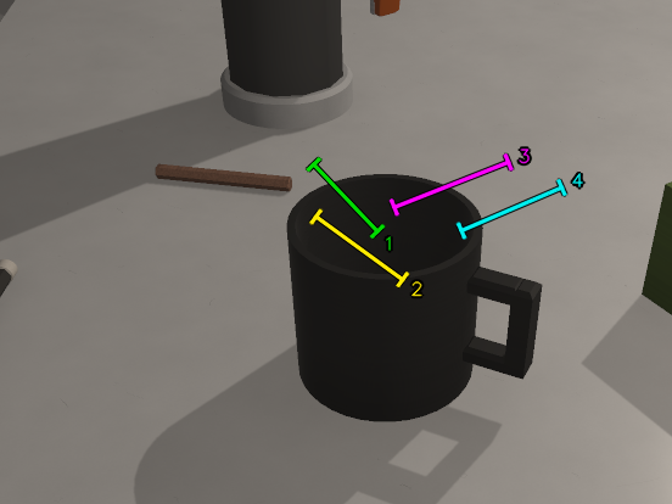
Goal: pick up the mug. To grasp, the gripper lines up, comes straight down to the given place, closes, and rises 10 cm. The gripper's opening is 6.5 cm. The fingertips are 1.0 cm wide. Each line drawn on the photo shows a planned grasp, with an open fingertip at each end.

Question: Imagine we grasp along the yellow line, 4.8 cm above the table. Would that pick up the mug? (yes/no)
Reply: yes
